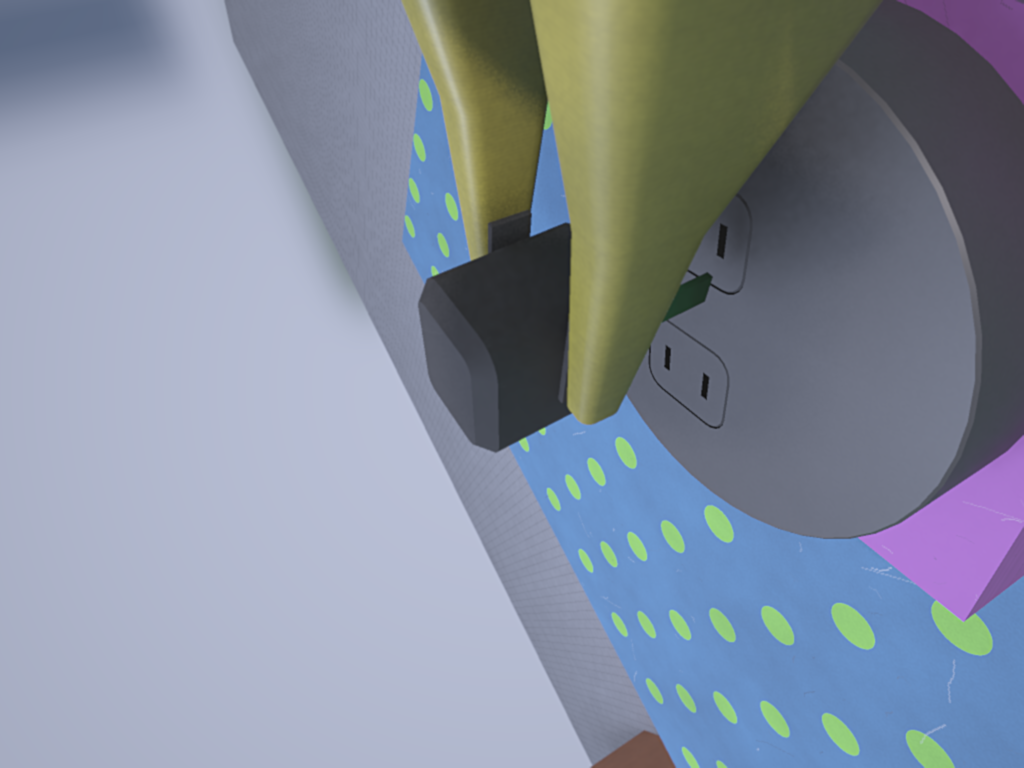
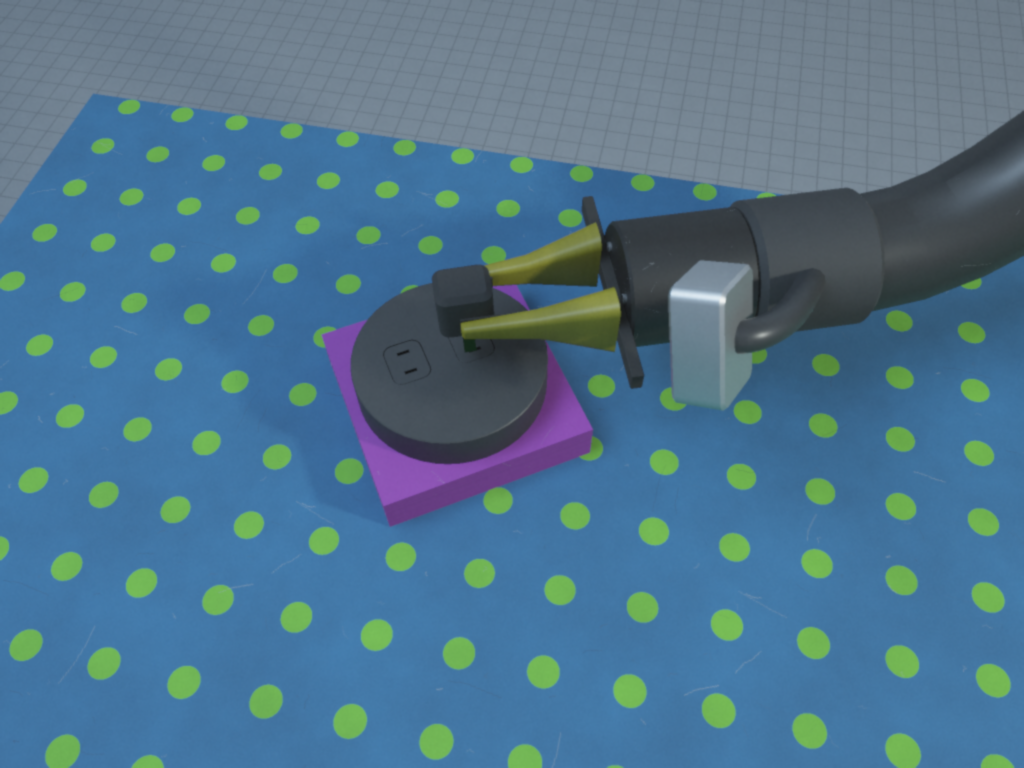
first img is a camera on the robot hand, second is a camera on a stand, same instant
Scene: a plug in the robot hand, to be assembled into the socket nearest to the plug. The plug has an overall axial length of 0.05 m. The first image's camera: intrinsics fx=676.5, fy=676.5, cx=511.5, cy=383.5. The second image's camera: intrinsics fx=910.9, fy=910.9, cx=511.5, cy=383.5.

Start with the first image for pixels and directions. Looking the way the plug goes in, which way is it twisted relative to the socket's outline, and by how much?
Clockwise, 13°

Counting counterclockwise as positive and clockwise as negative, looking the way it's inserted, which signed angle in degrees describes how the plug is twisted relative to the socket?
-13°

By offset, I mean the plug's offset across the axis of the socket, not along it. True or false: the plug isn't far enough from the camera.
True

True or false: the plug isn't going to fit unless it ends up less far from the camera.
False

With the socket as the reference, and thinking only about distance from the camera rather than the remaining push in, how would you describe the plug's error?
Closer to the camera than the target

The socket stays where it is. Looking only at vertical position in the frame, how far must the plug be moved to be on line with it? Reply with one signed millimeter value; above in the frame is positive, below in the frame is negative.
+5.5 mm

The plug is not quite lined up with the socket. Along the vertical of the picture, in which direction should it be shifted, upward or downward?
Upward

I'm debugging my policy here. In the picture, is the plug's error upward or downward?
Downward

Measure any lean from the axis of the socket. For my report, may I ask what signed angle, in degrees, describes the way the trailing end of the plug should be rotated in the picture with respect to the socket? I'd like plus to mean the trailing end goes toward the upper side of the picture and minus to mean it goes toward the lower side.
+2°

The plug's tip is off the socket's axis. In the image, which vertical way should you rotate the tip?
Down

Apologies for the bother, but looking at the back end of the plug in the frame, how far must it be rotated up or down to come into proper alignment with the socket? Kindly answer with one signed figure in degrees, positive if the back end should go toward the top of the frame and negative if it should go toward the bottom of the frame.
+2°
